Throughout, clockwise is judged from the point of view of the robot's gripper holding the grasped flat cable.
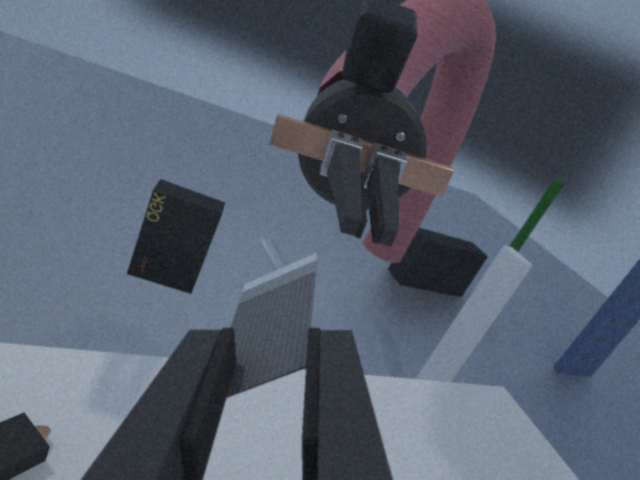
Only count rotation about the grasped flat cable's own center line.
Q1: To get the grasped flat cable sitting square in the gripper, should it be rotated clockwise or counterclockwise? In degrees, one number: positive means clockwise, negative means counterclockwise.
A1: 27
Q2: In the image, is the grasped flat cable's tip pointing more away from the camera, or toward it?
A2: away
